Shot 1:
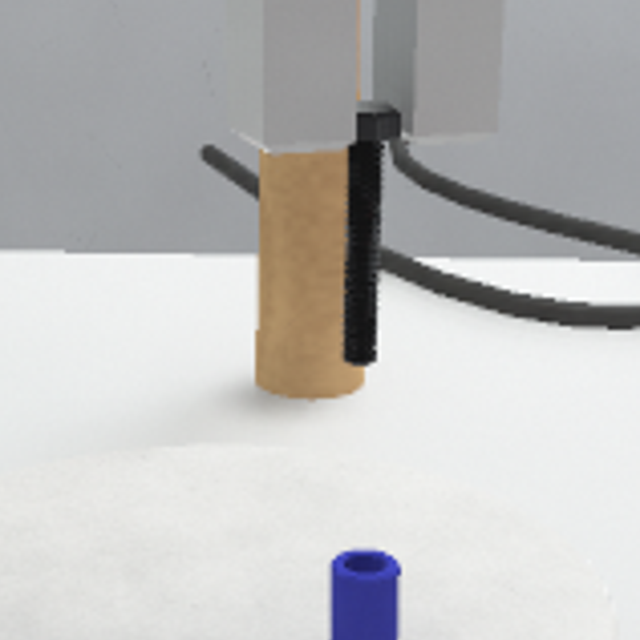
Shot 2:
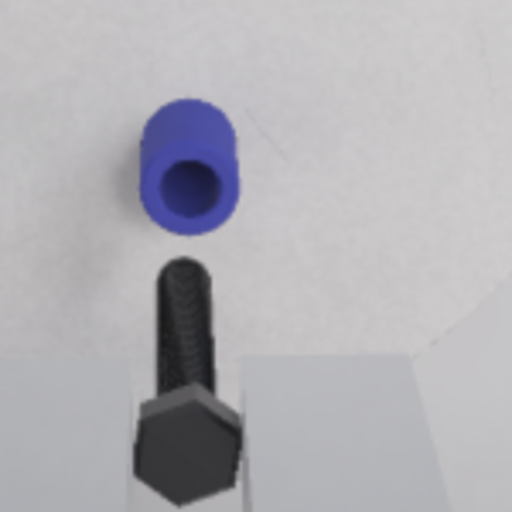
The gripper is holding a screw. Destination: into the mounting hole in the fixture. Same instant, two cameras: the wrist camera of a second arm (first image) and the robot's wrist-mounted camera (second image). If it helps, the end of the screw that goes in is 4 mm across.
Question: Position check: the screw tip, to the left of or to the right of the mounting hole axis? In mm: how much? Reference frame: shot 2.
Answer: 0.6 mm left
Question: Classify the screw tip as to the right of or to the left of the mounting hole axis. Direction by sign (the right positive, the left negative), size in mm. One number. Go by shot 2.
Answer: -0.6
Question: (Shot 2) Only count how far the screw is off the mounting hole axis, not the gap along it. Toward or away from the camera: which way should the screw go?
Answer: Away from the camera
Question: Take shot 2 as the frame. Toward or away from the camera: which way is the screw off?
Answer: Toward the camera
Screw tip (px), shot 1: (358, 360)
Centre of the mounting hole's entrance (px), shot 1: (365, 562)
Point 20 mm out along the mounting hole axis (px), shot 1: (368, 405)
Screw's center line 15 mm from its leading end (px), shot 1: (363, 228)
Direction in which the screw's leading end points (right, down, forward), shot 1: [-0.08, 0.86, 0.50]
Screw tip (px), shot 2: (183, 281)
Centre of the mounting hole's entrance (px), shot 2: (189, 190)
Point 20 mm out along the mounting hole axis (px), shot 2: (191, 275)
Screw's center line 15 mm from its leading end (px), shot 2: (185, 368)
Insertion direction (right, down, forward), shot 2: [0.00, -0.28, 0.96]
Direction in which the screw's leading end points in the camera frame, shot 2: [0.00, -0.31, 0.95]
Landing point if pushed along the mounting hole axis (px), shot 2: (182, 173)
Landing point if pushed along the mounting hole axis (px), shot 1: (355, 558)
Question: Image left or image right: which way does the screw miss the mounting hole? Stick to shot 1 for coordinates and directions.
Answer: Image left
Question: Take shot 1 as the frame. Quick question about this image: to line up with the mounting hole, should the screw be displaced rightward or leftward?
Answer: It should be displaced rightward.
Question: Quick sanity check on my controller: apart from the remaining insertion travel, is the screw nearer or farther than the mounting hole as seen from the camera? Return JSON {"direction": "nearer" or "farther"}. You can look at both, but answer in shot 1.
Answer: {"direction": "farther"}
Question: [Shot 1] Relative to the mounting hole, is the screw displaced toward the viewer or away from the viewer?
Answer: Away from the viewer
